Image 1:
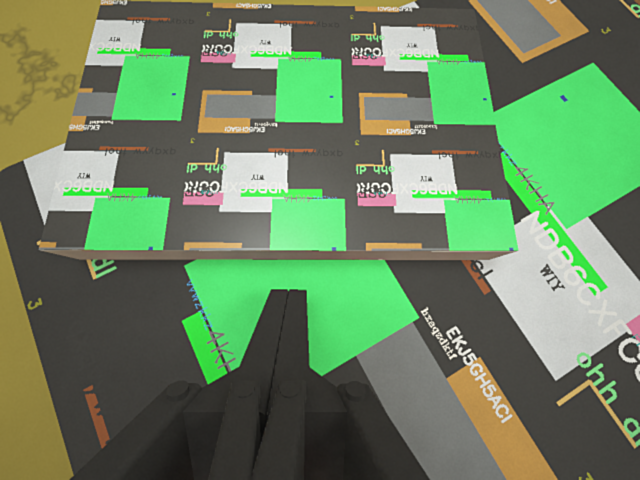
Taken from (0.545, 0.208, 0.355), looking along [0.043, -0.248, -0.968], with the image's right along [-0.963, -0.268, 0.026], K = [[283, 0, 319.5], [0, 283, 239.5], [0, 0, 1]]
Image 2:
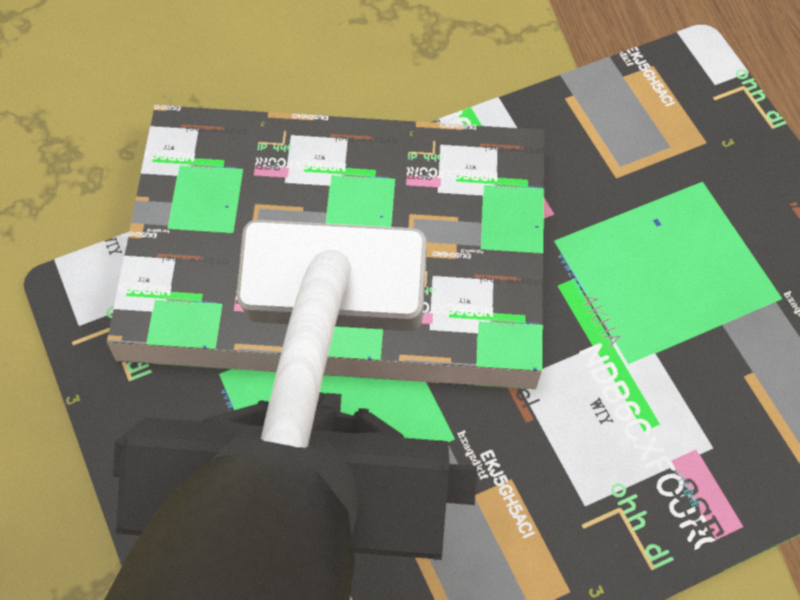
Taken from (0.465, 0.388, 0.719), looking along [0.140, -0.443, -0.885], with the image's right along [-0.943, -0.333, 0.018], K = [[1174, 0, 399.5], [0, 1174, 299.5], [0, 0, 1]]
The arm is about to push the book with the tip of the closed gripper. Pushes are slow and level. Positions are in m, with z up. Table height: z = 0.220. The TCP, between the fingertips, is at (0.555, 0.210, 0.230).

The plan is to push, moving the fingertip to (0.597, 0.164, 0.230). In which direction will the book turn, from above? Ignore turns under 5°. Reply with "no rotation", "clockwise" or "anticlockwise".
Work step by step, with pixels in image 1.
The push goes from (288, 312) to (231, 189).
In image 1, it goes mostly up.
The center of mass is at (289, 126).
The push's line passes left of the center of mass.
Pushing up, left of the center of mass, turns it clockwise.
Answer: clockwise

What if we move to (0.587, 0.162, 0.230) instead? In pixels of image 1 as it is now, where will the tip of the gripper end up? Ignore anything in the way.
(253, 191)

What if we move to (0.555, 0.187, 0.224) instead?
(304, 262)

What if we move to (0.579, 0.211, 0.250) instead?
(220, 294)
